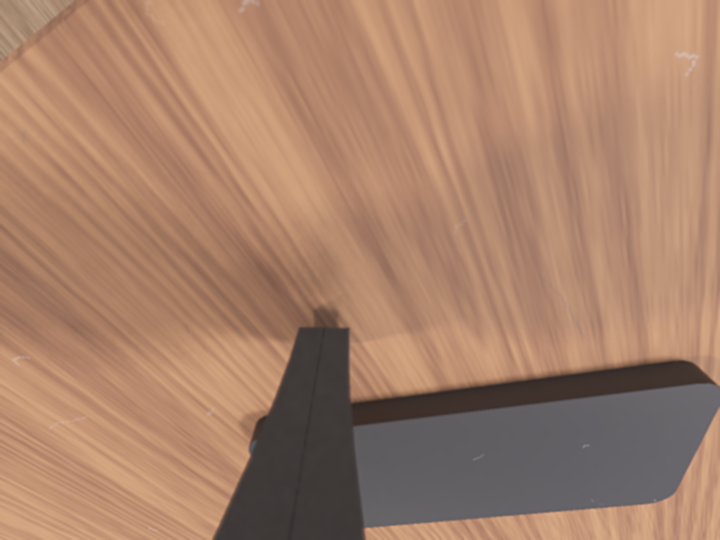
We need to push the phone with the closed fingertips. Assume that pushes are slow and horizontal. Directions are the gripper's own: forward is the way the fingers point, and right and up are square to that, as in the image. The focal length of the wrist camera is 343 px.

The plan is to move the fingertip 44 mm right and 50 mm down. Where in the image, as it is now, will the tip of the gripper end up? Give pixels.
[452, 445]

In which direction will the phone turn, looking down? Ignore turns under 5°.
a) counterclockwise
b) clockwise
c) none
c

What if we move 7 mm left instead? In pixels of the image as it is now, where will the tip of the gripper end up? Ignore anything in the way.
[302, 340]

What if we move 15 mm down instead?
[327, 377]
